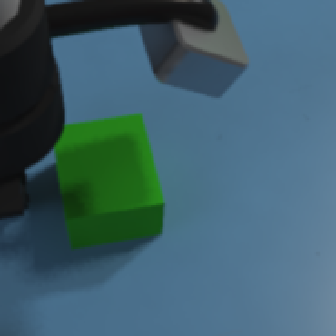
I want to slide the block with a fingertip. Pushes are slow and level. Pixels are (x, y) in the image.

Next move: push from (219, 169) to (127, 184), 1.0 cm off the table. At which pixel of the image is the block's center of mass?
(106, 180)

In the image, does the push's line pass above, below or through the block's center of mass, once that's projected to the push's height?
Through it

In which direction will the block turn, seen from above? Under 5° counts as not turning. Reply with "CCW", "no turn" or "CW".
no turn
